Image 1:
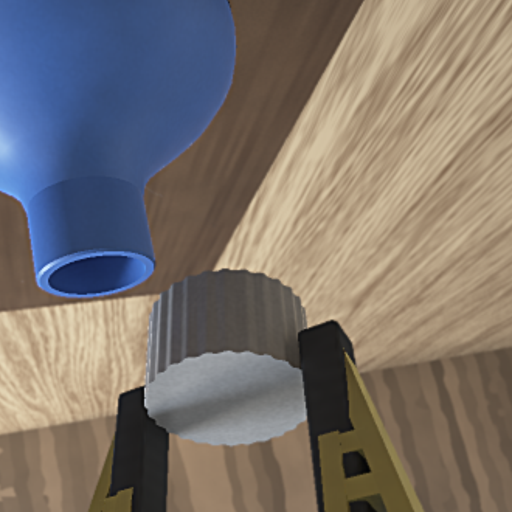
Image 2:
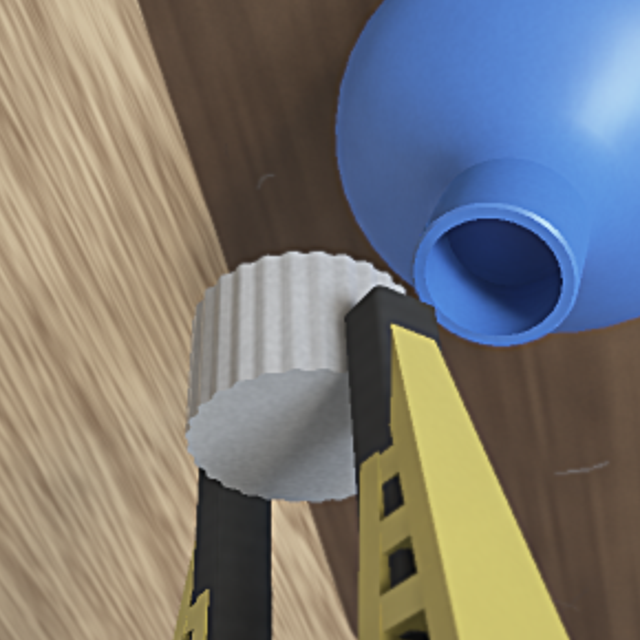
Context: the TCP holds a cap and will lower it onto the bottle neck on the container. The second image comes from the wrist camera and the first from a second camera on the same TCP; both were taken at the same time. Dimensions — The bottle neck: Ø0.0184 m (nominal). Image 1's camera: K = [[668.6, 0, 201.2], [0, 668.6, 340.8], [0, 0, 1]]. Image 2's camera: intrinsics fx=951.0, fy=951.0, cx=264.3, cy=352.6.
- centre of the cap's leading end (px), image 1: (227, 323)
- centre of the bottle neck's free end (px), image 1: (97, 276)
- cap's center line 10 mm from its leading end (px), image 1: (229, 374)
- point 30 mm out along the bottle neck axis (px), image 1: (129, 469)
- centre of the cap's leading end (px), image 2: (303, 329)
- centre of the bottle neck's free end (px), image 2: (491, 279)
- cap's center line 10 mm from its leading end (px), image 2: (305, 401)
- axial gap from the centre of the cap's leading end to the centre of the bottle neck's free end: 10 mm
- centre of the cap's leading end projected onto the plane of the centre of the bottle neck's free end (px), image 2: (330, 283)
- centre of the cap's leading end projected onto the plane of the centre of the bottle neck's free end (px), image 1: (214, 265)
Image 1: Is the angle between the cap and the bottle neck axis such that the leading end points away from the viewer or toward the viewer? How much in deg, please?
away, 23°
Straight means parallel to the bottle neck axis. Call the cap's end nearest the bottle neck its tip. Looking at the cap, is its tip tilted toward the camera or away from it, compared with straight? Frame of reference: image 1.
away
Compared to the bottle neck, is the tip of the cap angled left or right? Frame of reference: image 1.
Right.
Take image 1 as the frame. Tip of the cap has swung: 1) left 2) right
2
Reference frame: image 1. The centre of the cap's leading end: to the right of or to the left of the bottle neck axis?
right
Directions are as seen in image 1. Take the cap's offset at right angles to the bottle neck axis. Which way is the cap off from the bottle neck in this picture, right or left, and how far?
Right, 19 mm
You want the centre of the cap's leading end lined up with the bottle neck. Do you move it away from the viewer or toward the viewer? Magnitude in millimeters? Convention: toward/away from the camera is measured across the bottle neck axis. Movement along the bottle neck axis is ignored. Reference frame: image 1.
toward, 5 mm
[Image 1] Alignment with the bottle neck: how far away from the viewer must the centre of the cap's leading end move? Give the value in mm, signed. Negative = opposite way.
-5
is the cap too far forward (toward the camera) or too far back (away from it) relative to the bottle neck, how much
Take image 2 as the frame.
too far back, 10 mm
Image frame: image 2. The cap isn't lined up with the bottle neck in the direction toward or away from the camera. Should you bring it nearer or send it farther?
Nearer
